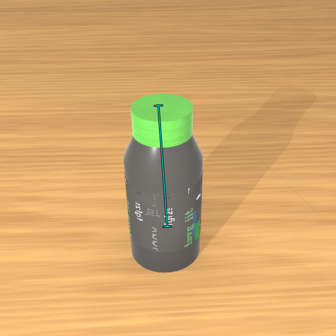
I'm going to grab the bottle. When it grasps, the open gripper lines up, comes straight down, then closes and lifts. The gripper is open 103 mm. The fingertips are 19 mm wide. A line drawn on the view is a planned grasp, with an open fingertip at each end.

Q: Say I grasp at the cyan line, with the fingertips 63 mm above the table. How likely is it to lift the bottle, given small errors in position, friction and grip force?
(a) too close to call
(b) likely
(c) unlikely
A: b
